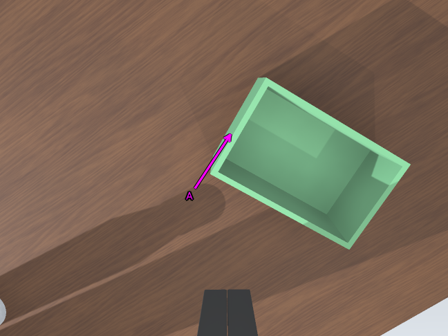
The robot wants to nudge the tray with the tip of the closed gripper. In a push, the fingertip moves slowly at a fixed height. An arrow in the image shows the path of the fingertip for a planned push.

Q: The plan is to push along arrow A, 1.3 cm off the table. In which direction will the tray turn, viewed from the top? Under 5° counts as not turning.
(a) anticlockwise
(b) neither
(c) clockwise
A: c
